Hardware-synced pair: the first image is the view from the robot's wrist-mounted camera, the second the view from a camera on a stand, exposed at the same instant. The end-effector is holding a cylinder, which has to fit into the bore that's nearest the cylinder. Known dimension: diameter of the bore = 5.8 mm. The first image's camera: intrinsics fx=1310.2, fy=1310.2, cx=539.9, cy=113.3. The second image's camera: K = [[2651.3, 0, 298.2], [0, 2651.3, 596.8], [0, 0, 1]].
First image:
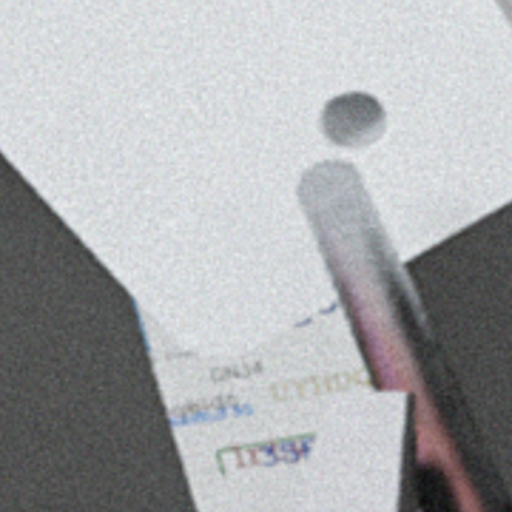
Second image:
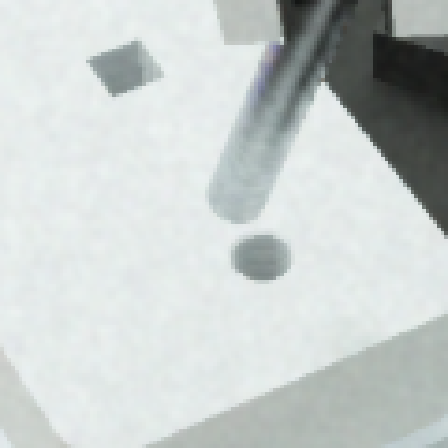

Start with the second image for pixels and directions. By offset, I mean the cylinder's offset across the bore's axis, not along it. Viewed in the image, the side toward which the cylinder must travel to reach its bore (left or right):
Right

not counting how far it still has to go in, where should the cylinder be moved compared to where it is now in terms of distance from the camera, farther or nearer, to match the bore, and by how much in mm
farther, 1.0 mm

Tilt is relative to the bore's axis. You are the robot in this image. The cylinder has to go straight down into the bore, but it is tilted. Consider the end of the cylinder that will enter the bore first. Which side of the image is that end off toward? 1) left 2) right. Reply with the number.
1

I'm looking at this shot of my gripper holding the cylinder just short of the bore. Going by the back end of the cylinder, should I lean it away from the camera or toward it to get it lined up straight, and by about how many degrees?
Away from the camera, 11°
